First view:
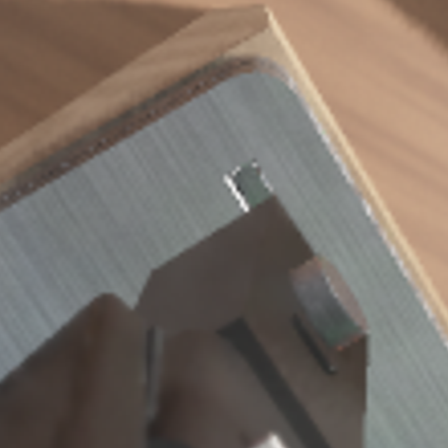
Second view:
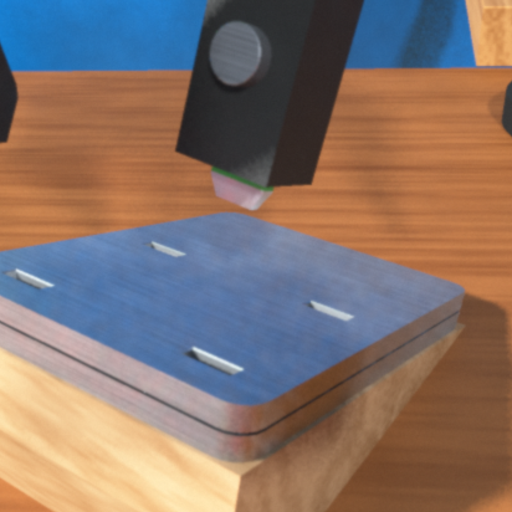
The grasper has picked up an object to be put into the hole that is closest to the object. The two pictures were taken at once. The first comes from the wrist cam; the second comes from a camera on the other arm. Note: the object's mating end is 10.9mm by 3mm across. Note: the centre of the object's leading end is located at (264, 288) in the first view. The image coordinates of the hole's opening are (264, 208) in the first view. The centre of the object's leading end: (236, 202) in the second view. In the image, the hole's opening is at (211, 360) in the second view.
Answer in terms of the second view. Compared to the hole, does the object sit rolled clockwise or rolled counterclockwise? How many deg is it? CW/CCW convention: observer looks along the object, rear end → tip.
Counterclockwise, 3°
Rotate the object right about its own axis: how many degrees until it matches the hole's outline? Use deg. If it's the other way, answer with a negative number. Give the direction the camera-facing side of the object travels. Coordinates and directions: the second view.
-3
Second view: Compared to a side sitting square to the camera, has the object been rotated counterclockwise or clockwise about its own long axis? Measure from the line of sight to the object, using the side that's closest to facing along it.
Clockwise
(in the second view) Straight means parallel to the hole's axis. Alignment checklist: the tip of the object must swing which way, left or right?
right
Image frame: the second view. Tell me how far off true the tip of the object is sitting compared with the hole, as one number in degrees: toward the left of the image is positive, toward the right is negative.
6°
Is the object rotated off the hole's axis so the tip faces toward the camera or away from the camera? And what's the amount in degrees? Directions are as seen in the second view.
Toward, 1°
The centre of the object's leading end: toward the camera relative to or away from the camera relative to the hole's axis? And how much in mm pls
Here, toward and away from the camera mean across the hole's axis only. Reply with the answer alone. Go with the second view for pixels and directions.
Away, 1 mm
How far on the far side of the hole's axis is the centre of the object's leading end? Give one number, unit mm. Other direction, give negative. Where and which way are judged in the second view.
1
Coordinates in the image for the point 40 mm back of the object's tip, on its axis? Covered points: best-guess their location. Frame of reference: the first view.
(234, 408)
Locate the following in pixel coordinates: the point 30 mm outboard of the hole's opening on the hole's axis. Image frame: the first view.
(274, 281)
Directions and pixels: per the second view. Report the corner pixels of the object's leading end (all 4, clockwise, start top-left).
(216, 195), (222, 195), (256, 209), (250, 210)
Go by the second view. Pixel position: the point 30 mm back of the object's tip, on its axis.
(282, 17)
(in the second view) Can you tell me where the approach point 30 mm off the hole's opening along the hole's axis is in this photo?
(233, 200)
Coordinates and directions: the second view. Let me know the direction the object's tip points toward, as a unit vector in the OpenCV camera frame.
[-0.27, 0.90, 0.35]
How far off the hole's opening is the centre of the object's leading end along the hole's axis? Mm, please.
29 mm
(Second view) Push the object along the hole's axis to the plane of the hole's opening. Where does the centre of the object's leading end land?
(214, 358)
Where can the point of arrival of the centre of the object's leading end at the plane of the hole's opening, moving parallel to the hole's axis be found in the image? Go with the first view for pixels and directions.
(254, 216)
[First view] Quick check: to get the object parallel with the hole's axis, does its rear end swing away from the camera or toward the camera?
Away
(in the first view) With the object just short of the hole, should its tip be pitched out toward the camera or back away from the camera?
Out toward the camera
